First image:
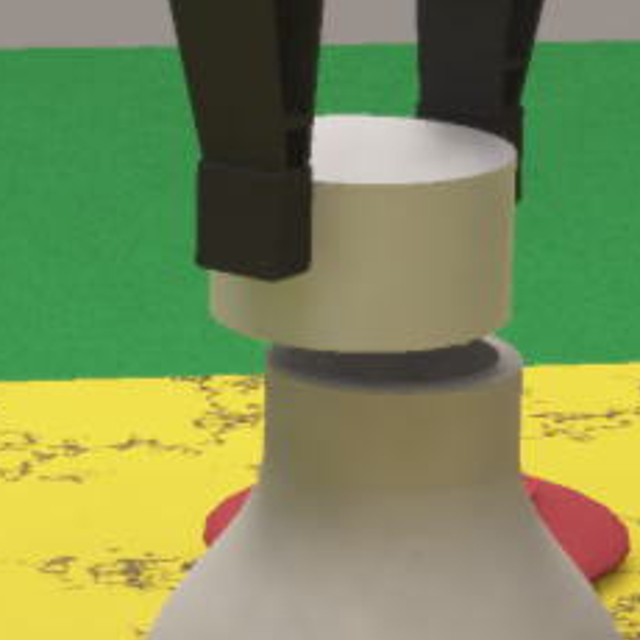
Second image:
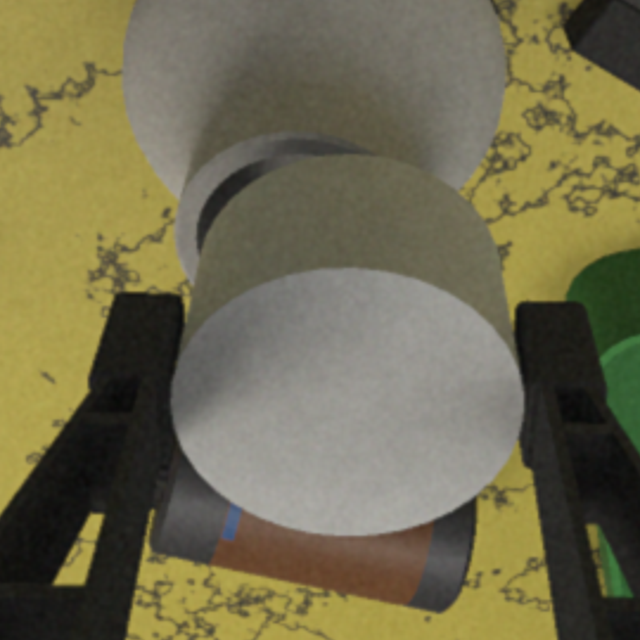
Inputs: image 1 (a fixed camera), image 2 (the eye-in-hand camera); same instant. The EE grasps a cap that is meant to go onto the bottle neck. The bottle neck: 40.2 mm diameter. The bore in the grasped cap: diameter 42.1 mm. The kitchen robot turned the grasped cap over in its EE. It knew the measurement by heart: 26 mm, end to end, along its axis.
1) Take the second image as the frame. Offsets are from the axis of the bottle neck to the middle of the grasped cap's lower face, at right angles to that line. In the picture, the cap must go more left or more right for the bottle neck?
More left
